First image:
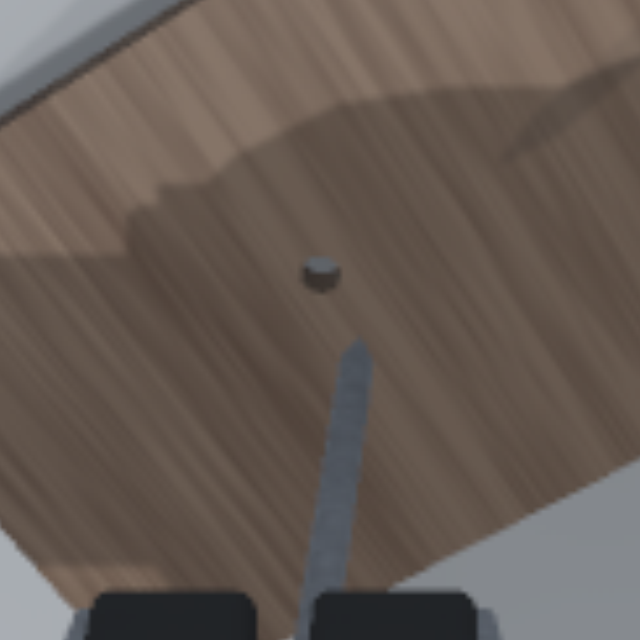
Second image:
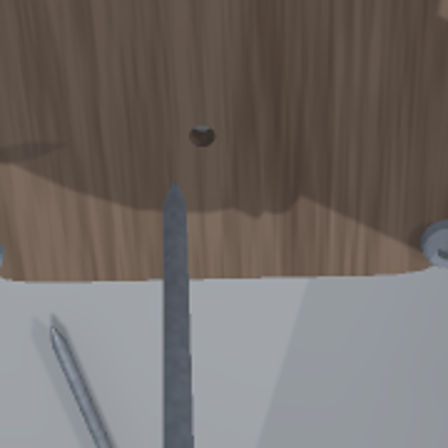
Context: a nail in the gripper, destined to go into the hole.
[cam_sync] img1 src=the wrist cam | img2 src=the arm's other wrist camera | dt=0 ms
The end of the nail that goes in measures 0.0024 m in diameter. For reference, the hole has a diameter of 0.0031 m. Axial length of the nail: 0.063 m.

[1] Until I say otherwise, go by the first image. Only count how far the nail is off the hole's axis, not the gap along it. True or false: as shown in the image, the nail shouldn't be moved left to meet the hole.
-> False
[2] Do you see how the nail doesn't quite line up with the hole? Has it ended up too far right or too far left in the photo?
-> It's ended up too far right.
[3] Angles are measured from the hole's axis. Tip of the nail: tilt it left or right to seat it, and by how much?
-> Left by 3°
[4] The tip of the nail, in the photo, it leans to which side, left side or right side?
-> right
